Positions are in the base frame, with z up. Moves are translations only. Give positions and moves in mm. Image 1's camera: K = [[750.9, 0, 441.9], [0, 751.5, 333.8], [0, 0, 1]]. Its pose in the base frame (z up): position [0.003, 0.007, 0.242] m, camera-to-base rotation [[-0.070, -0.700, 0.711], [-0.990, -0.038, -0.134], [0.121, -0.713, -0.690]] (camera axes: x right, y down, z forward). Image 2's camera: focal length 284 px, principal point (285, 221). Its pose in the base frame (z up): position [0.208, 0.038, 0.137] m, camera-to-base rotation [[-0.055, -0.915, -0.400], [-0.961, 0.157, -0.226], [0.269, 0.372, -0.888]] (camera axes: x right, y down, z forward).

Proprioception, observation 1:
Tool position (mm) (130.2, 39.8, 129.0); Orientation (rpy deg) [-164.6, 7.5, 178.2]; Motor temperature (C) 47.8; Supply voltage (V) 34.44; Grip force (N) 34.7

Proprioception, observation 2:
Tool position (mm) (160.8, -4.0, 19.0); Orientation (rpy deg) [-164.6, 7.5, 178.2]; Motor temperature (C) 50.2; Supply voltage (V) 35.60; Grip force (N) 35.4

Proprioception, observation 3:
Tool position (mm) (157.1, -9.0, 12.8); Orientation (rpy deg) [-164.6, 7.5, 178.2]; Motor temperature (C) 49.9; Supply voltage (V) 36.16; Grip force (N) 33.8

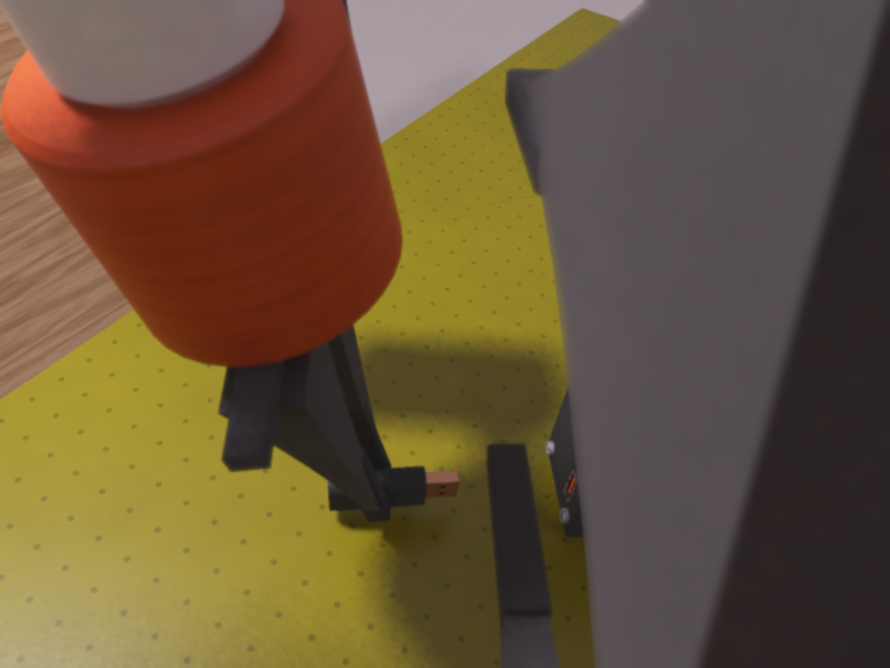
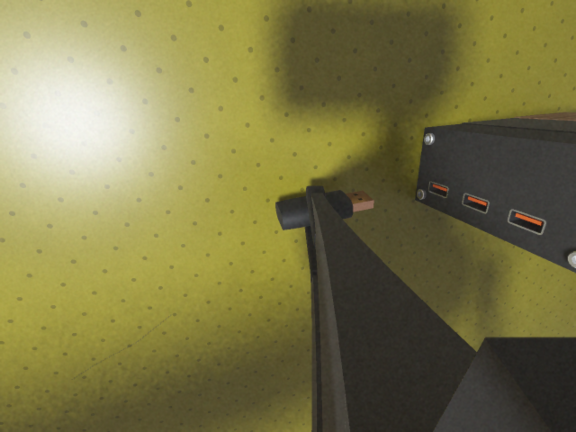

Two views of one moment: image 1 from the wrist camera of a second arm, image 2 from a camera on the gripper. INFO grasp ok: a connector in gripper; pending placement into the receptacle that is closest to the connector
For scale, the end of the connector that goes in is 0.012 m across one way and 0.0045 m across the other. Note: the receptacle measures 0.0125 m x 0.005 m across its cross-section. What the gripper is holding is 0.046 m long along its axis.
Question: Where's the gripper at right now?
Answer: (157.1, -9.0, 12.8)
